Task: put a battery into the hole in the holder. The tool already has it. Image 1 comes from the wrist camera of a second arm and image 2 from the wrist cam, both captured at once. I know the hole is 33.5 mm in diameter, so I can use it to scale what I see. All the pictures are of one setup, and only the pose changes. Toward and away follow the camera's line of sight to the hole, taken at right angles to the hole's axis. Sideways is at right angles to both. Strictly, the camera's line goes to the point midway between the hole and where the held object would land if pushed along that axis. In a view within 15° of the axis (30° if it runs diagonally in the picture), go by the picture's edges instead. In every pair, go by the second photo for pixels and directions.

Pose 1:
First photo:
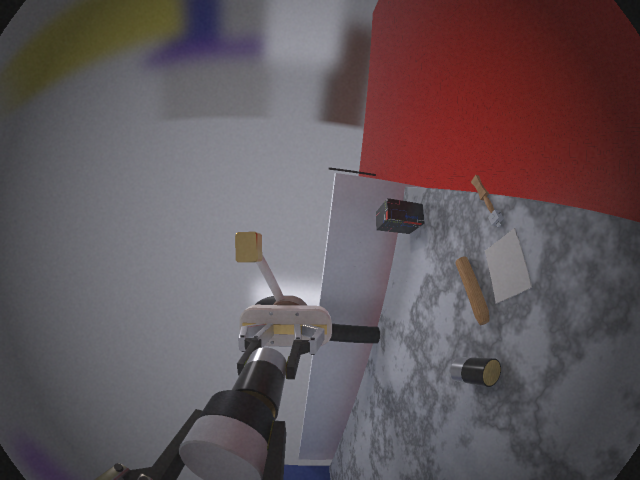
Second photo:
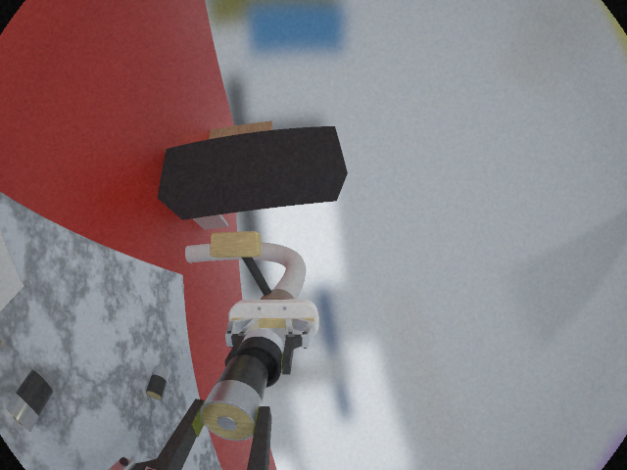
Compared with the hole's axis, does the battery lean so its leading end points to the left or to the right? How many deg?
0°
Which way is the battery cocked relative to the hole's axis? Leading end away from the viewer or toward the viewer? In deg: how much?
0°
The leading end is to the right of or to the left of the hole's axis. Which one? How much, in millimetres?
5.0 mm left
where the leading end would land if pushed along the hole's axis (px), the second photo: (249, 367)
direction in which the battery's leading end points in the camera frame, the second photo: [-0.06, 0.06, 1.00]

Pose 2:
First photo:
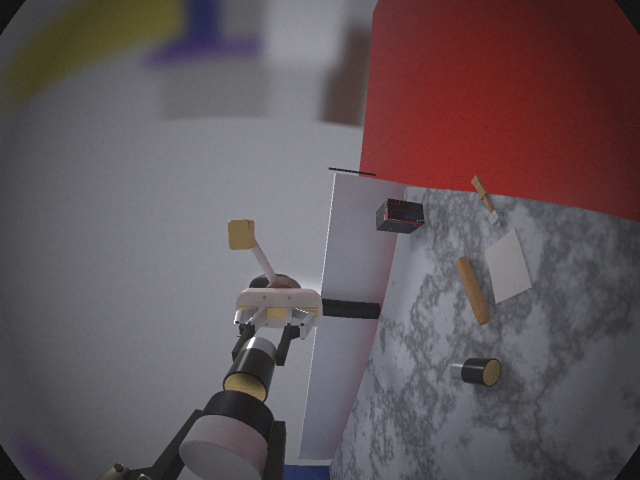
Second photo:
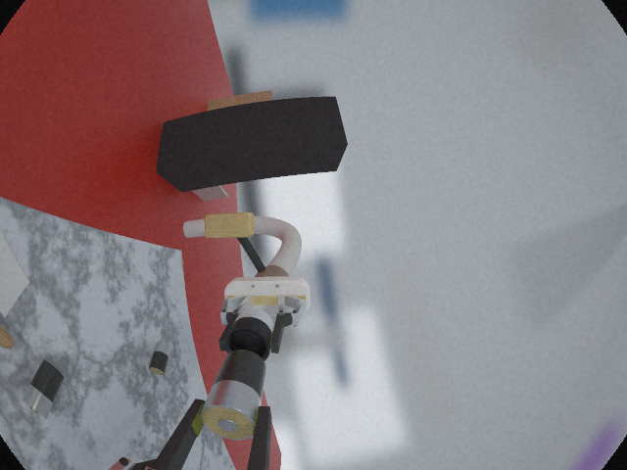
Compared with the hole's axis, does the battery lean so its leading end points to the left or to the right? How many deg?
1° left
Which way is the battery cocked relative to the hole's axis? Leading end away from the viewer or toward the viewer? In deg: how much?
1° away
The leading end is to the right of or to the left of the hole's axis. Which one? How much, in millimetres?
4.1 mm right
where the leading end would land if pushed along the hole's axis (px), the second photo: (251, 347)
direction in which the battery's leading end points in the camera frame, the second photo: [-0.08, -0.07, 0.99]

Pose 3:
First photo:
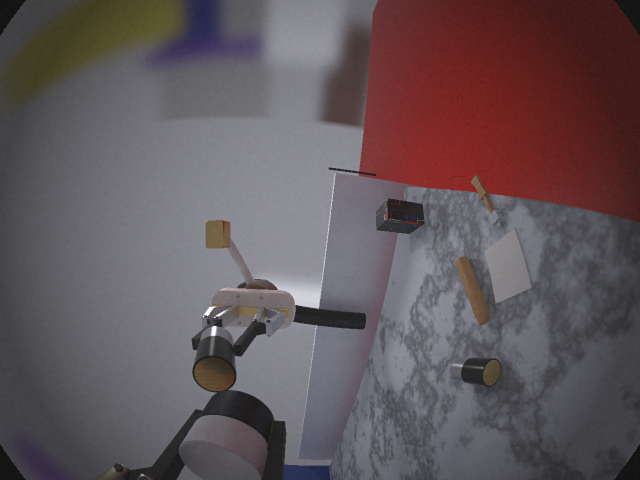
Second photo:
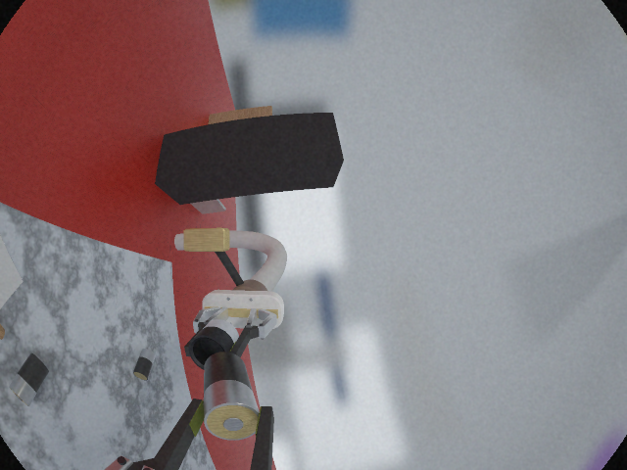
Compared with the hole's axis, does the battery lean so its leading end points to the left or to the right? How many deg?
16° left
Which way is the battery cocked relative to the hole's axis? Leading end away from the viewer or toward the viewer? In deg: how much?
11° away
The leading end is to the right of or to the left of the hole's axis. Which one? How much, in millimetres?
18.6 mm right
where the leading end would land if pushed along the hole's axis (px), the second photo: (235, 350)
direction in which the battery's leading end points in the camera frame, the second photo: [-0.39, -0.01, 0.92]

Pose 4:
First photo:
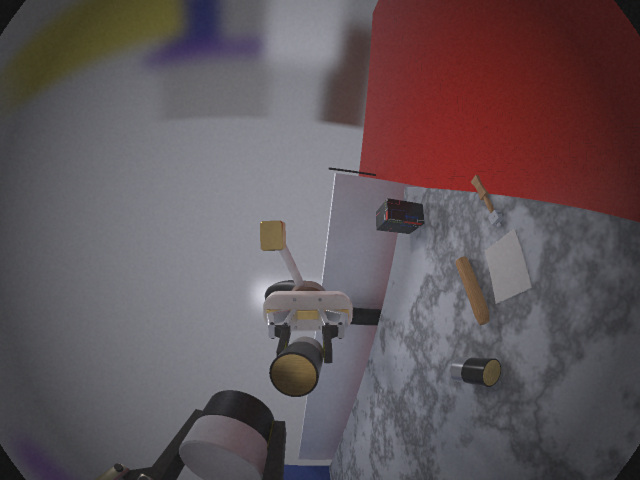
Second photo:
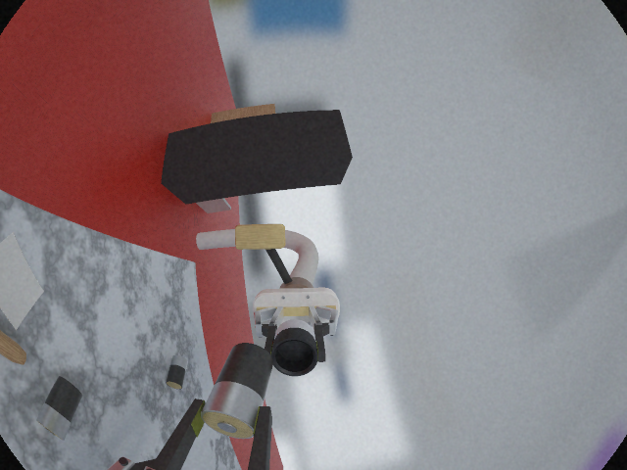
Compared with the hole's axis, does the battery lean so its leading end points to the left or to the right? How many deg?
3° right
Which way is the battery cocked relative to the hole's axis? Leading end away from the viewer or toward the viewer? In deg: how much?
14° toward
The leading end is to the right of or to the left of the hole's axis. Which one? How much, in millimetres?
33.4 mm left
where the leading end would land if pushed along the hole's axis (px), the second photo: (257, 342)
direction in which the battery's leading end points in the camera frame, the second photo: [0.04, -0.25, 0.97]

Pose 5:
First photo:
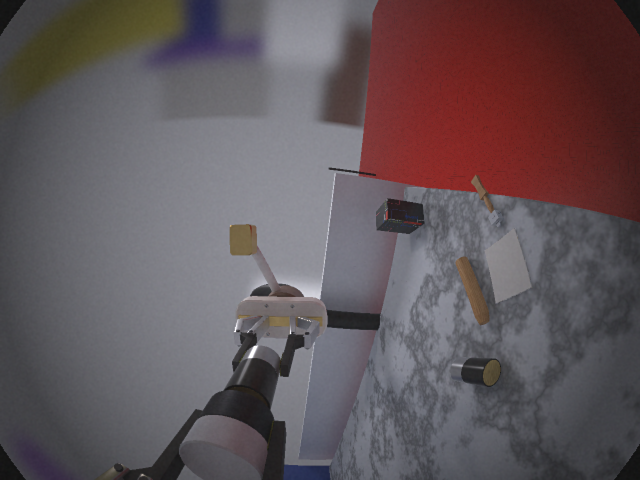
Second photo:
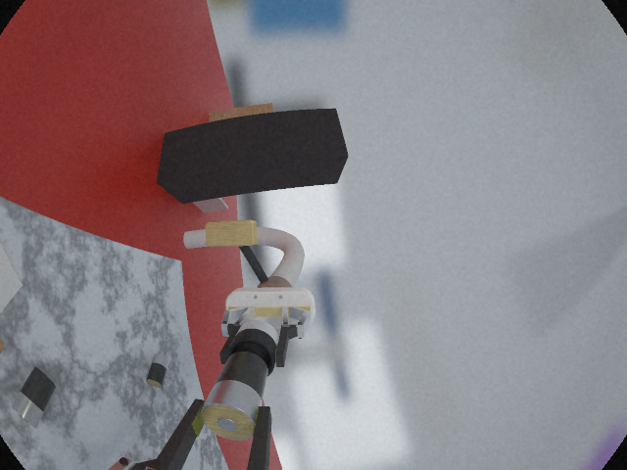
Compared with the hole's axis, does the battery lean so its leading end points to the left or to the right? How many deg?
0°
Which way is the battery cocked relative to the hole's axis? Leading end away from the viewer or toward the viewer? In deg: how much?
0°
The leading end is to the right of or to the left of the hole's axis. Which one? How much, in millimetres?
0.0 mm
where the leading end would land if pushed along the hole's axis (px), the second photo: (249, 361)
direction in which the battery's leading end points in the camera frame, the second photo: [-0.06, -0.02, 1.00]

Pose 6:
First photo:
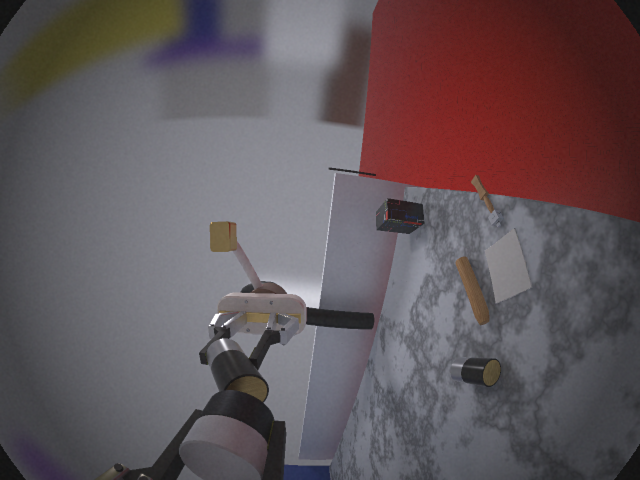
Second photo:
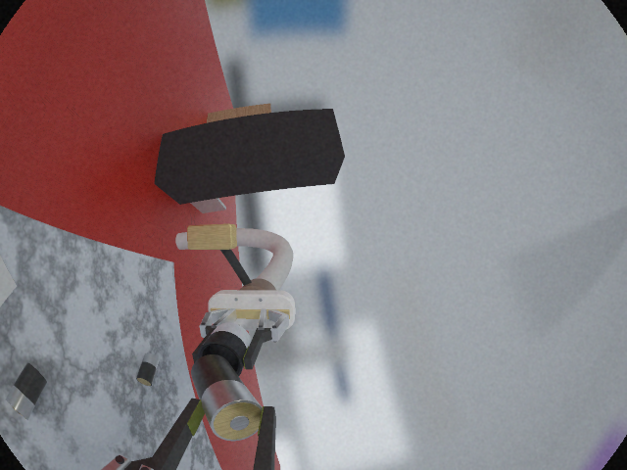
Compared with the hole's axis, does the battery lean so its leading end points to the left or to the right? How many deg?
26° left
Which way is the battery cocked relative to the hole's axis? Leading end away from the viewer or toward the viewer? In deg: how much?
21° away
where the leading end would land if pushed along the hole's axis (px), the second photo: (219, 359)
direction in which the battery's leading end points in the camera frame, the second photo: [-0.59, 0.02, 0.80]
